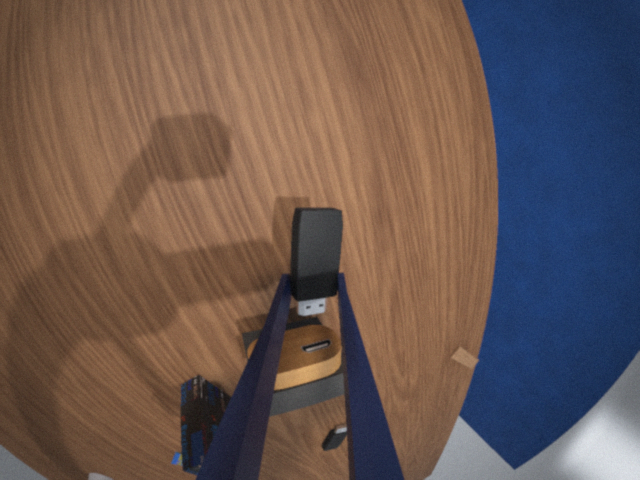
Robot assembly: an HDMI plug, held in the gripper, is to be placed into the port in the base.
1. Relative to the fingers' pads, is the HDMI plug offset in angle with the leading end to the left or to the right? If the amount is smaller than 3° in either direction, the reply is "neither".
left

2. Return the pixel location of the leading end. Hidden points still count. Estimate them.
(312, 312)

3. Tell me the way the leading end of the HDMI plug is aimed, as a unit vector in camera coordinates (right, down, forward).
[-0.06, 0.97, 0.22]

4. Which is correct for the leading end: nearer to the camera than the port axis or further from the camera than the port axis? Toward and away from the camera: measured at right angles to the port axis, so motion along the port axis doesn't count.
further

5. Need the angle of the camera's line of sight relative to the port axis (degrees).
46

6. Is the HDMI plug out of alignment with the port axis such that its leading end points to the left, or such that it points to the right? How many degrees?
6° left

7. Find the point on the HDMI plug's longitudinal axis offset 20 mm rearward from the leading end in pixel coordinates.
(314, 272)

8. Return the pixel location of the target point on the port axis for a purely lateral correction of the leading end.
(315, 316)

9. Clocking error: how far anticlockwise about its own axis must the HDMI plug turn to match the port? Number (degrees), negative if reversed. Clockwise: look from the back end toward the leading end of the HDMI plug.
-3

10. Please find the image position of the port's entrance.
(317, 346)

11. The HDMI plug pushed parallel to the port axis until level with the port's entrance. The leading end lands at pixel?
(314, 341)

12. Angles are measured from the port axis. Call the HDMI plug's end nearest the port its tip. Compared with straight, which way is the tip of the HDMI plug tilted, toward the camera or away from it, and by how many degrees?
Toward the camera, 5°

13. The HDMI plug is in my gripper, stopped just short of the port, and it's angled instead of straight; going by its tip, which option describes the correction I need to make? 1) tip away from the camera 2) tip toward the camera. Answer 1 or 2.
1

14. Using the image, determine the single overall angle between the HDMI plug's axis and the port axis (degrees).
8
